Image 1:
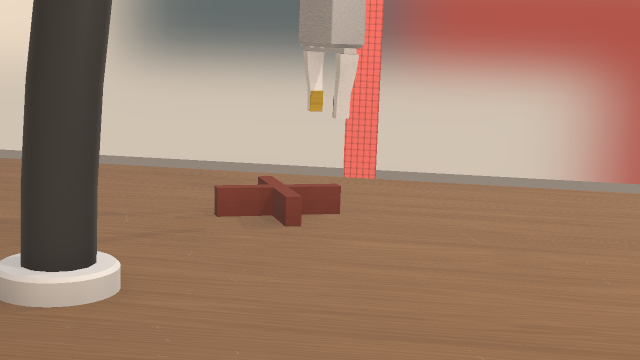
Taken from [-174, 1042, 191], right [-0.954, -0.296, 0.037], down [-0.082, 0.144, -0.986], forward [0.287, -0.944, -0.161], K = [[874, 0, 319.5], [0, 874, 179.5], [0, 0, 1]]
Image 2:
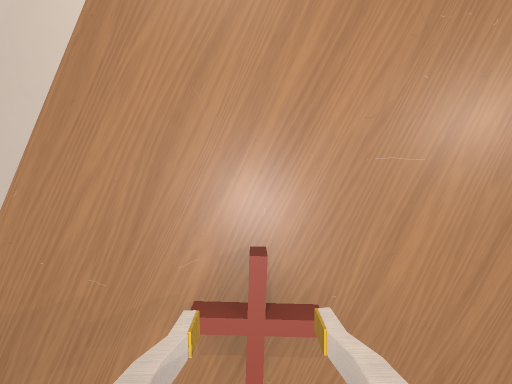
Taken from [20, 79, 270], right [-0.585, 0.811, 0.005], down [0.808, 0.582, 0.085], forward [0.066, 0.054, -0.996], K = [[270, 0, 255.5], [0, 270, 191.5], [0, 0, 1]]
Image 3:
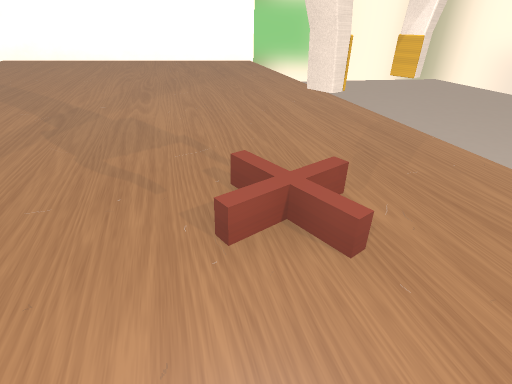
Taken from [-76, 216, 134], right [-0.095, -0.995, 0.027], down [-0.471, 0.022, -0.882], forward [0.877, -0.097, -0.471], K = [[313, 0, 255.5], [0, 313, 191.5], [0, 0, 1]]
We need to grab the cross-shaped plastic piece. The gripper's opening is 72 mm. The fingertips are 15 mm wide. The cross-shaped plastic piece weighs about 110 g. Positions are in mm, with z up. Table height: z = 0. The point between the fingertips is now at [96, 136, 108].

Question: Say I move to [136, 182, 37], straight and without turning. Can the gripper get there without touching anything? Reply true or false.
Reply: true

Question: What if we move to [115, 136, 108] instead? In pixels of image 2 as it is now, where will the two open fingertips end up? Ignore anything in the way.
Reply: [182, 345] and [296, 342]

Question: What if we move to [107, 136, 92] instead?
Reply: [194, 321] and [299, 319]

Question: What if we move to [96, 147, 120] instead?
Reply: [212, 343] and [334, 341]

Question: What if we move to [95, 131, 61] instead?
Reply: [207, 283] and [297, 281]
